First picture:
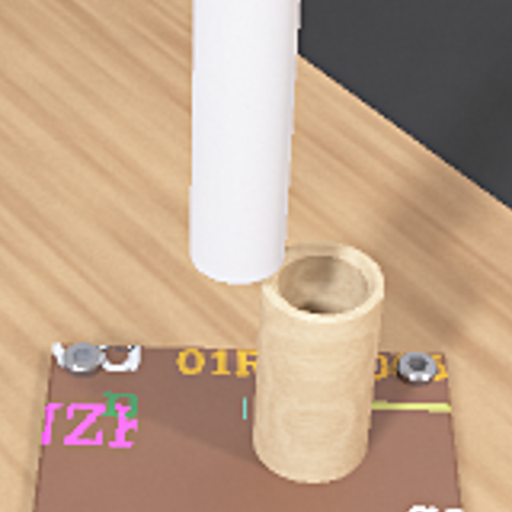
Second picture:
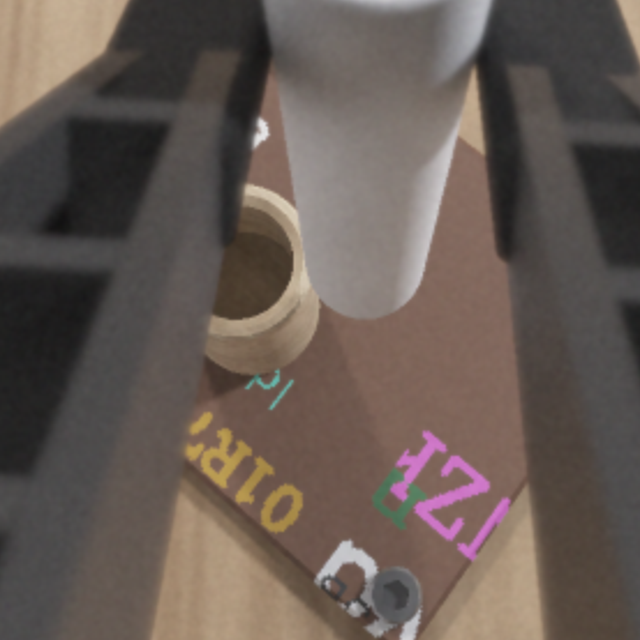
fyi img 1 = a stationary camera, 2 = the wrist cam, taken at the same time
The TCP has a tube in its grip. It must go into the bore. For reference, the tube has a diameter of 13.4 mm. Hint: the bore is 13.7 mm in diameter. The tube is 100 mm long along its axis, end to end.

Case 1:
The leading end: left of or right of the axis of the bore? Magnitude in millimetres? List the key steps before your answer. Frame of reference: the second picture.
Leading end at (364, 257), bore at (236, 259)
Gap along the axis ≈ 11.6 mm
Pushed straight in, it lands at (363, 276)
Its miss has a component of 127.3 px right
Scale that way ≈ 8.35 px/mm
Offset = 127.3 / 8.35 = 15.2 mm
Answer: 15.2 mm right
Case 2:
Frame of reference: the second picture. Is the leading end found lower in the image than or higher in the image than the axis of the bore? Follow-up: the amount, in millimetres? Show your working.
Leading end at (364, 257), bore at (236, 259)
Gap along the axis ≈ 11.6 mm
Pushed straight in, it lands at (363, 276)
Its miss has a component of 16.7 px down in the image
Scale that way ≈ 8.48 px/mm
Offset = 16.7 / 8.48 = 2.0 mm
Answer: 2.0 mm lower
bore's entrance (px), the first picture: (323, 278)
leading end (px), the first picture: (237, 252)
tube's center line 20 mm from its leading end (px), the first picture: (241, 139)
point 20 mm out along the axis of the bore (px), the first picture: (331, 173)
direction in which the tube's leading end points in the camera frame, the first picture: [-0.05, 0.74, 0.67]
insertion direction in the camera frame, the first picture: [-0.05, 0.74, 0.67]
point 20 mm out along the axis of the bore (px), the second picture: (223, 225)
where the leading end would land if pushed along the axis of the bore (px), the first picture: (235, 312)
